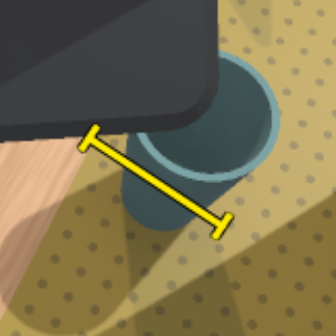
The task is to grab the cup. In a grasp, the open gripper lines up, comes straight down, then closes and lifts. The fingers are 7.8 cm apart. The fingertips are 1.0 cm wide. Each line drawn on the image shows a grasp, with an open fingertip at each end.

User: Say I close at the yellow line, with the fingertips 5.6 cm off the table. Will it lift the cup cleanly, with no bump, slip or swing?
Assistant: Yes.
